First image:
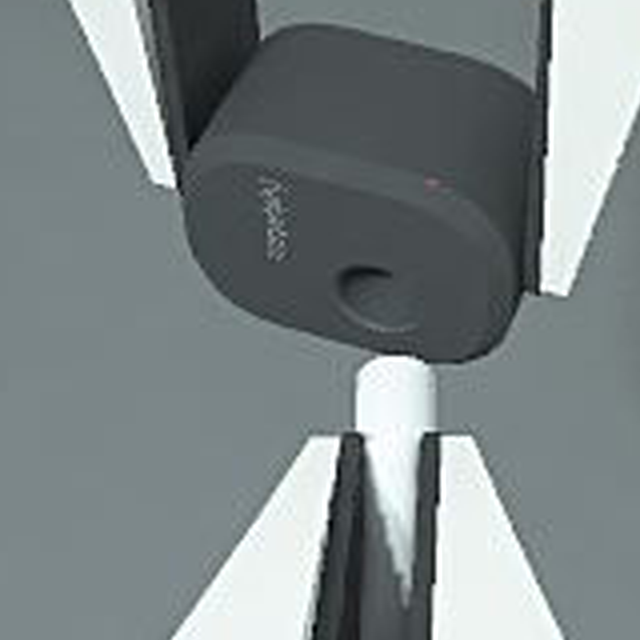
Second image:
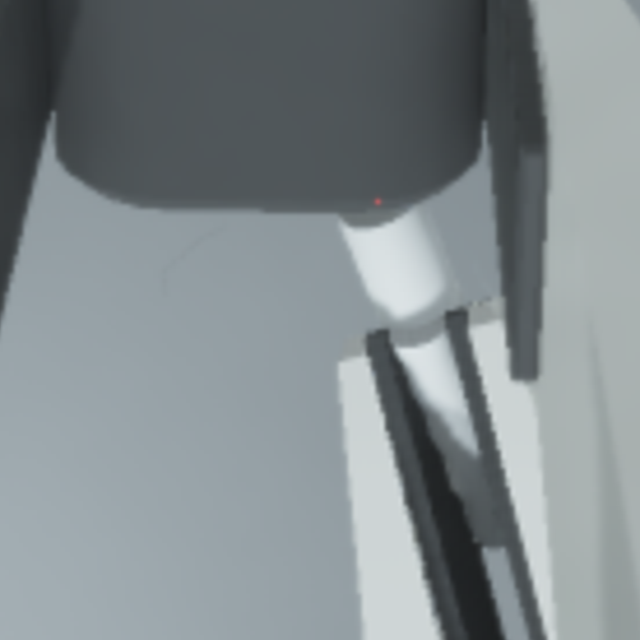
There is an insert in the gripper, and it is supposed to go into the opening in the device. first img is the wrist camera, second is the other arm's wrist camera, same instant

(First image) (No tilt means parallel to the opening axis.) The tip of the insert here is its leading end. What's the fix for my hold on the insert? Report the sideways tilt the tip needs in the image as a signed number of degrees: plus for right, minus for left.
20°
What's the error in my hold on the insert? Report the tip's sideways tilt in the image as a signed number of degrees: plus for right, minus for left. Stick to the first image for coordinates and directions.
-20°
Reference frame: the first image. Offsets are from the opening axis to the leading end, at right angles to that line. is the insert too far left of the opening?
no
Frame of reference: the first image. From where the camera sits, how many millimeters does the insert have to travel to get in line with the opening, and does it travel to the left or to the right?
4 mm, to the left
